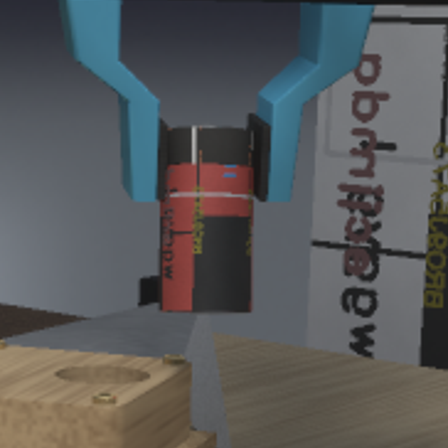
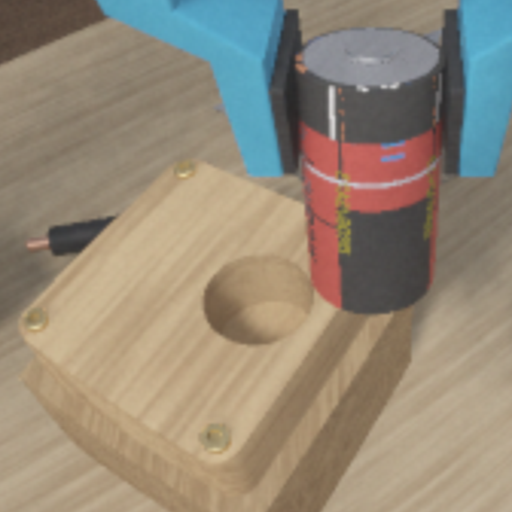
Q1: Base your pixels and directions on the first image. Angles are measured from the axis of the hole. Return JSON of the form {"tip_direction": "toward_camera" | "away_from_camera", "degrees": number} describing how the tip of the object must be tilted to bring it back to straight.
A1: {"tip_direction": "away_from_camera", "degrees": 10}
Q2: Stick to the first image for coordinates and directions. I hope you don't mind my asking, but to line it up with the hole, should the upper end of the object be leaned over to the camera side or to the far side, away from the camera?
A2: Camera side
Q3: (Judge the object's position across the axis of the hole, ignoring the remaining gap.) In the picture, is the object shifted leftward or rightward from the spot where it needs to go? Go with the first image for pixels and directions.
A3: It's shifted rightward.
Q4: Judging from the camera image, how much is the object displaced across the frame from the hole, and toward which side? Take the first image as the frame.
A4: 28.4 mm toward the right
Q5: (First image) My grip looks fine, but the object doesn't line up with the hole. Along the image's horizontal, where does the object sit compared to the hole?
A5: To the right of it.
